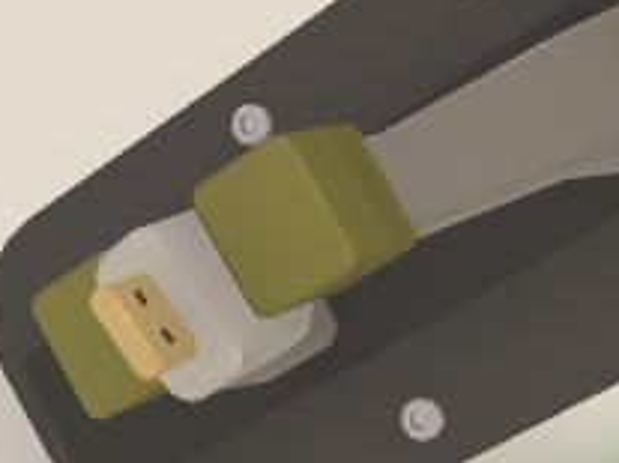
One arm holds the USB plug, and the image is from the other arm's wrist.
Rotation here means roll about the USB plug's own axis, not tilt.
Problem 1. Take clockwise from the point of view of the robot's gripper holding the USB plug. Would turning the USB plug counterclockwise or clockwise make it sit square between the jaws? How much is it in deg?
Counterclockwise, 5°
